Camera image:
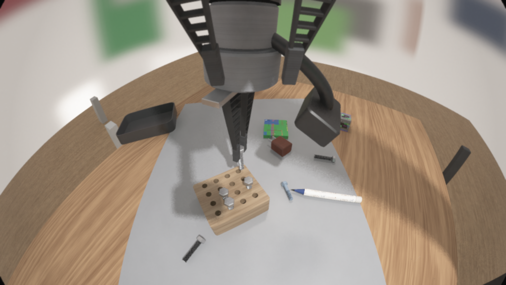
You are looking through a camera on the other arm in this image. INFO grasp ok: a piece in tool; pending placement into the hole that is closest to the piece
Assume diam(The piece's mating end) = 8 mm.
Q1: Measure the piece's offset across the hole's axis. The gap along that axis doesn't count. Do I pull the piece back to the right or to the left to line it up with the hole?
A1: left

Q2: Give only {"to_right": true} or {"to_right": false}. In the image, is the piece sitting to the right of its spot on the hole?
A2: {"to_right": true}
